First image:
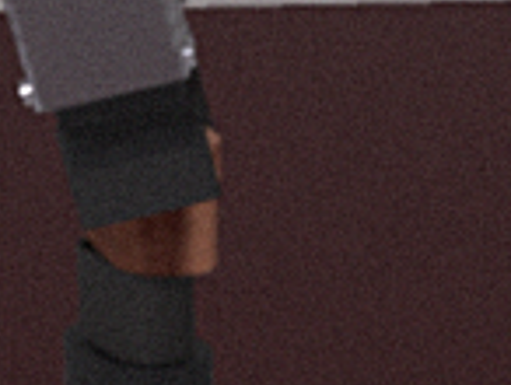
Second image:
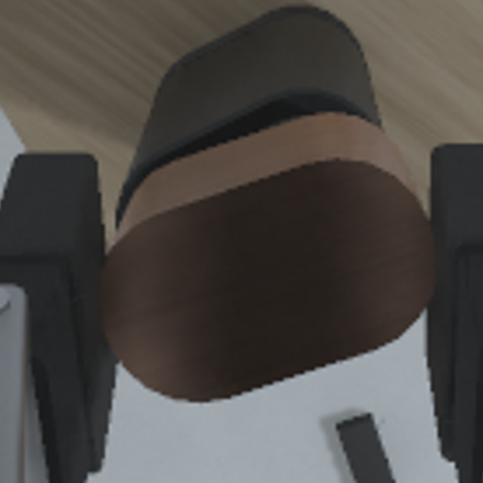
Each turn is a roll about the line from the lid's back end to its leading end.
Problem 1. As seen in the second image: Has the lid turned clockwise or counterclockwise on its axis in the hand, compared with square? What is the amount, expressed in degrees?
counterclockwise, 18°

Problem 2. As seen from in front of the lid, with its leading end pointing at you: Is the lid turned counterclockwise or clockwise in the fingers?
clockwise

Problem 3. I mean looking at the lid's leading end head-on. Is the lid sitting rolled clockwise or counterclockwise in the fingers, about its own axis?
clockwise
